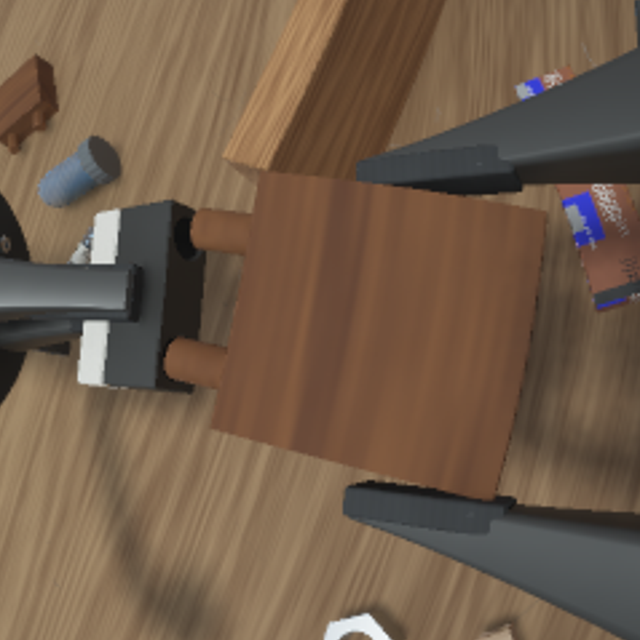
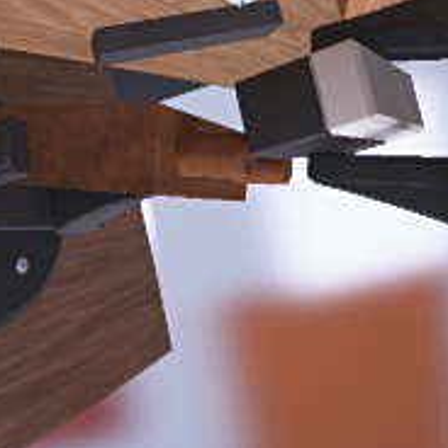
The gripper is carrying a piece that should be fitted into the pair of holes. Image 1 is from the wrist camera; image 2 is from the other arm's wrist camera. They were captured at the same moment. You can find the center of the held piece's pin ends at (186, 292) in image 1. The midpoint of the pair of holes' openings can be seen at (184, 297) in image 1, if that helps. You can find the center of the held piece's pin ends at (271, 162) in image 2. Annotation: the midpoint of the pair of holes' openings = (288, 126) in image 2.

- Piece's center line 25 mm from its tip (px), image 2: (165, 158)
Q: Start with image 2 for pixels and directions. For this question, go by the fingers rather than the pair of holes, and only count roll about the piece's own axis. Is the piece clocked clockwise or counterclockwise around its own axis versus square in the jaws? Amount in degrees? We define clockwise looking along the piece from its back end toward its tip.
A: Counterclockwise, 1 deg
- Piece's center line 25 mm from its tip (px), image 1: (306, 314)
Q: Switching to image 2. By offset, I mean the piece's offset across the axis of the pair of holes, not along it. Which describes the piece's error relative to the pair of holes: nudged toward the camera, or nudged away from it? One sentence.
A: It's nudged toward the camera.
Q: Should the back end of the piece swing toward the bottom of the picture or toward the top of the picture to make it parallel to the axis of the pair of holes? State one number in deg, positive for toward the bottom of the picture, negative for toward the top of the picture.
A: 16
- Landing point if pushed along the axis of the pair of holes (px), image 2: (294, 155)
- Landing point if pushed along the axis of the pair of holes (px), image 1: (165, 293)
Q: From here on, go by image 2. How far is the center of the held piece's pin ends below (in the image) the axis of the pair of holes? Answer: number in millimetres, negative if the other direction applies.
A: 6.1
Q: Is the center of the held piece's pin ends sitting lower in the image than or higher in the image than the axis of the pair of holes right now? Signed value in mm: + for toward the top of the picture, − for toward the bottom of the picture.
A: -6.1
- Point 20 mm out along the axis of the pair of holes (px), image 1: (264, 293)
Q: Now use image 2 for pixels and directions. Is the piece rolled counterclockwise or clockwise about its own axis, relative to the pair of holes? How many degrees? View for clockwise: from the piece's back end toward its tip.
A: Counterclockwise, 3 deg
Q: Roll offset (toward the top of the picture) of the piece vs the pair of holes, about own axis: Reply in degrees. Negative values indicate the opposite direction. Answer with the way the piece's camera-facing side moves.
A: 3
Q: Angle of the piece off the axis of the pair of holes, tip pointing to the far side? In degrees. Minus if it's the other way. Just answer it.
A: 6
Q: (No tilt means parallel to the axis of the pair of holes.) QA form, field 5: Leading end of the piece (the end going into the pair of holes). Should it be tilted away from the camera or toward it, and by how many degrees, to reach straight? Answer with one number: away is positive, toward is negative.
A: -6°
